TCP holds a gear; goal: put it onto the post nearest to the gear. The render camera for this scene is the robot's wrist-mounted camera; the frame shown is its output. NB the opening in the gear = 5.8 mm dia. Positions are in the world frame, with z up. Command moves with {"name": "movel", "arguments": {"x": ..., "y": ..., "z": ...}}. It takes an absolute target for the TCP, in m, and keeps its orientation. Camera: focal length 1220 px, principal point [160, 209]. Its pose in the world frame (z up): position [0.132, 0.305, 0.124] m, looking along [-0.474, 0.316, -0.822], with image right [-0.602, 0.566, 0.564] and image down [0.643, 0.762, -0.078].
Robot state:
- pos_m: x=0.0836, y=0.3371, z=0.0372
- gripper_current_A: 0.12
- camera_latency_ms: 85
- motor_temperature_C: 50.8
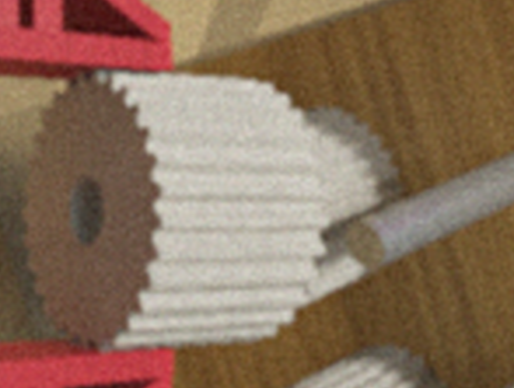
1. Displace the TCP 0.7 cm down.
{"name": "movel", "arguments": {"x": 0.0836, "y": 0.3371, "z": 0.0302}}
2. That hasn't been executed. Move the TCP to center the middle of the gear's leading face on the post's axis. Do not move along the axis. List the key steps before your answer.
Now at x=0.0836, y=0.3371, z=0.0372
Move by x=0.0031, y=0.0073, z=-0.0020
x: 0.0836 + 0.0031 = 0.0867
y: 0.3371 + 0.0073 = 0.3444
z: 0.0372 - 0.0020 = 0.0352
Final answer: {"name": "movel", "arguments": {"x": 0.0867, "y": 0.3444, "z": 0.0352}}
